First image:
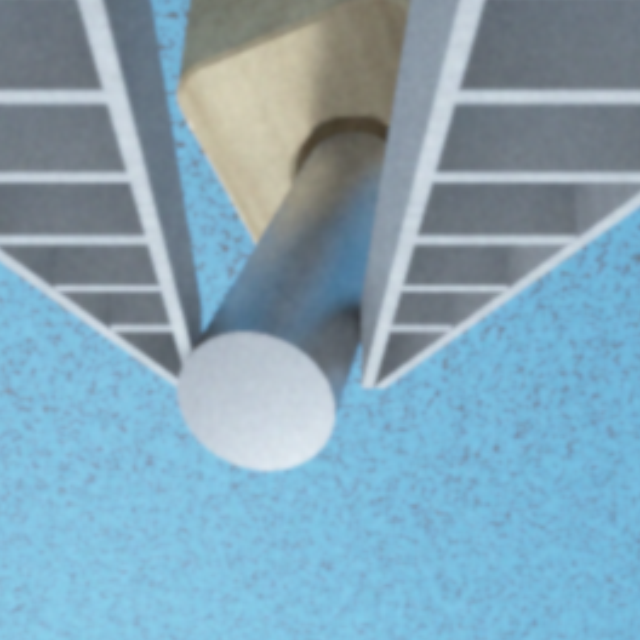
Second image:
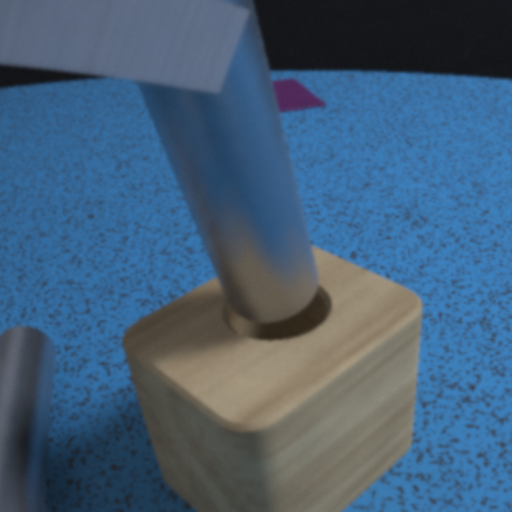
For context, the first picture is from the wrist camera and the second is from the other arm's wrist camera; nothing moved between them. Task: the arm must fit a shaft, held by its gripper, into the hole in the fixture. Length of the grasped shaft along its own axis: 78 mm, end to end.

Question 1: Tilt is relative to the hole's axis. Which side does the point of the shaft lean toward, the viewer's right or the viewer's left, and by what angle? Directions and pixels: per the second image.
The viewer's right, 9°
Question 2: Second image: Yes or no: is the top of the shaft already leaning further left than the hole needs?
yes
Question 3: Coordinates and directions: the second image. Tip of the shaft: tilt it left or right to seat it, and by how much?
Left by 9°
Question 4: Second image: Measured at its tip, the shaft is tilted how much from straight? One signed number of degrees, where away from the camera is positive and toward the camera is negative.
+16°
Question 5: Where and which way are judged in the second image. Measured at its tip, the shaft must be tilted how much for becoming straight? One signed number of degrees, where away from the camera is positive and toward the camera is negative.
-16°
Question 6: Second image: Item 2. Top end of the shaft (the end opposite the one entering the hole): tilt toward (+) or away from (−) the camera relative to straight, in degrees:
16°
